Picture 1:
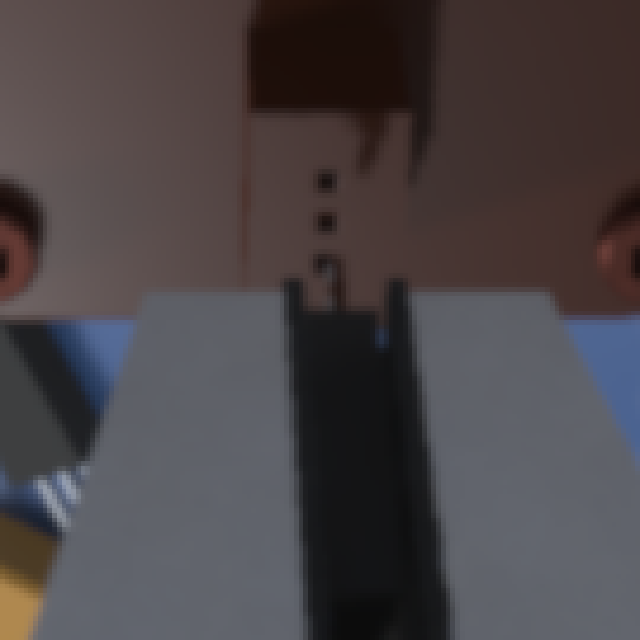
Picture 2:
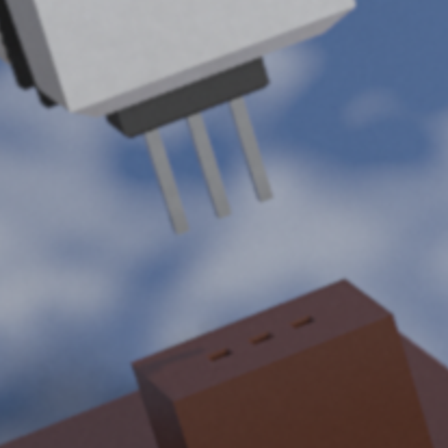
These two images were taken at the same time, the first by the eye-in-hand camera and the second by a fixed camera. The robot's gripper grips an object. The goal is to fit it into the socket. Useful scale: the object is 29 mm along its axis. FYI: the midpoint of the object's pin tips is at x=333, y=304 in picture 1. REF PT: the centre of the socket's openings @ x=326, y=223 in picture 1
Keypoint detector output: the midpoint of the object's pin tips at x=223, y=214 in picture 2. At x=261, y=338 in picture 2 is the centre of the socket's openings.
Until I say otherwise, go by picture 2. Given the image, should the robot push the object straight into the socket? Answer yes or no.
Yes. It's lined up and straight, so push it straight in.
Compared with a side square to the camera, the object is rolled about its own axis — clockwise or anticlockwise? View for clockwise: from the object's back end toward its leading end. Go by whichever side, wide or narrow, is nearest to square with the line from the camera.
anticlockwise
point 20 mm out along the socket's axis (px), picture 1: x=346, y=447
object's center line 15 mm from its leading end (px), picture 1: x=345, y=482
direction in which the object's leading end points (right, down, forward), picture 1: [0.01, -0.52, 0.85]
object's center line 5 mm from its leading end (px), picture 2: x=198, y=133
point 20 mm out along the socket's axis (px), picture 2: x=158, y=11
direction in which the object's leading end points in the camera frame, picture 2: [0.23, 0.90, 0.37]
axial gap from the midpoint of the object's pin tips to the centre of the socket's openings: 7.7 mm
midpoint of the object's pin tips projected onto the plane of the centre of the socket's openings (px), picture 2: x=262, y=337
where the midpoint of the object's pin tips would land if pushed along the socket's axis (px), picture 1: x=326, y=224
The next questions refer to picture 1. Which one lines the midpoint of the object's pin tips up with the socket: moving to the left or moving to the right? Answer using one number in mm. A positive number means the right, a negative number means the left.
0.0
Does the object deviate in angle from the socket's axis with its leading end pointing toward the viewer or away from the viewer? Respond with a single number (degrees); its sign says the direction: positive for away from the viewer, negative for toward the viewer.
0
